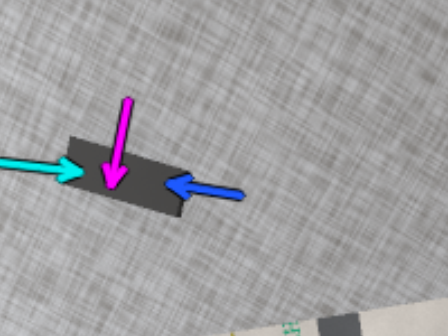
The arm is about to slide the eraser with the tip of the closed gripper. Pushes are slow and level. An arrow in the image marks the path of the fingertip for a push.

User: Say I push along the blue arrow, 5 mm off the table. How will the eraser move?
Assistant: It slides along with almost no turn.
